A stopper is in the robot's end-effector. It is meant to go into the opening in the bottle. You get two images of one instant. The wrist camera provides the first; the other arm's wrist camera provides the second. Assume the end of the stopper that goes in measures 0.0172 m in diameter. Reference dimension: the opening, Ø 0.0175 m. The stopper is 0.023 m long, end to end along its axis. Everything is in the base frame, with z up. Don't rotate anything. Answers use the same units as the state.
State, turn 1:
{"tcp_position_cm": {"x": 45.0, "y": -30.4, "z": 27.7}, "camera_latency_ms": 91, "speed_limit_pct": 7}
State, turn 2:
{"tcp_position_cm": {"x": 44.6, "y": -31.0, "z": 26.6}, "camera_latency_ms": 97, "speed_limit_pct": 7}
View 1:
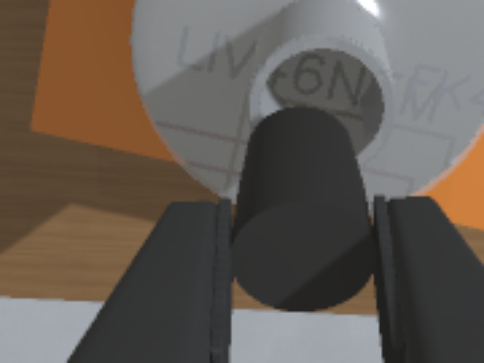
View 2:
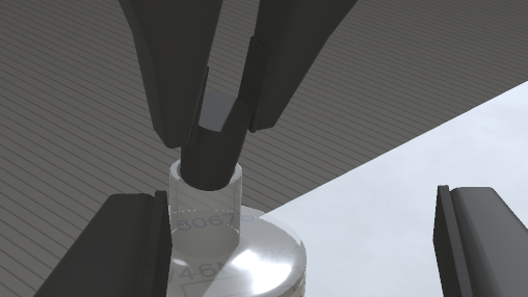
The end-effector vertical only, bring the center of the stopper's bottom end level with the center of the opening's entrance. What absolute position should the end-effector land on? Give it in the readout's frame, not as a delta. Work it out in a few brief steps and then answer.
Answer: Now at {"x": 44.6, "y": -31.0, "z": 26.6}
Move by {"x": 0.0, "y": 0.0, "z": -0.2}
x: 44.6 + 0.0 = 44.6
y: -31.0 + 0.0 = -31.0
z: 26.6 - 0.2 = 26.4
Final answer: {"x": 44.6, "y": -31.0, "z": 26.4}

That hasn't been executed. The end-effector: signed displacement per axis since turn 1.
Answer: {"x": -0.4, "y": -0.6, "z": -1.1}
